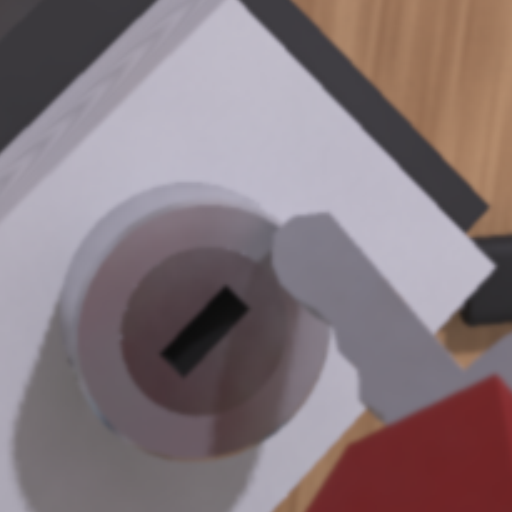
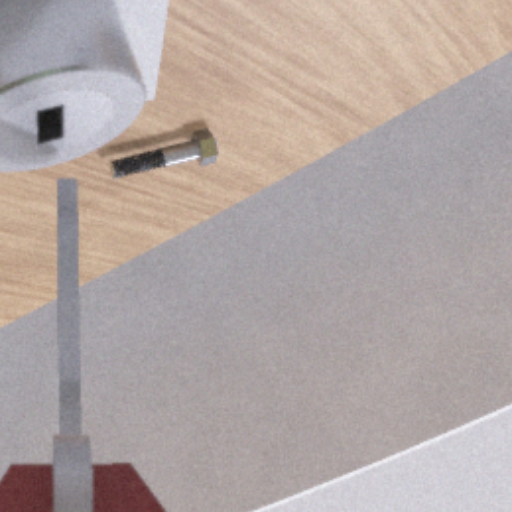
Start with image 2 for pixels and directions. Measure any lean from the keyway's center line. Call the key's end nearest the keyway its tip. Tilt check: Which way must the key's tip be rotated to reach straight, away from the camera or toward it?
The tip must be rotated 8° toward the camera.
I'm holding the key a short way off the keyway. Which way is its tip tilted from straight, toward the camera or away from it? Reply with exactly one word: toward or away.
away
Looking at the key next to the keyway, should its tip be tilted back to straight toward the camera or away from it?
Its tip should be tilted back toward the camera.
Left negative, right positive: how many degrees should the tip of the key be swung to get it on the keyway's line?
-14°
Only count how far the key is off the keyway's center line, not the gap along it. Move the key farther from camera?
No
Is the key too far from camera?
Yes
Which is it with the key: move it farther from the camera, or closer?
Move it closer to the camera, 9.2 mm.
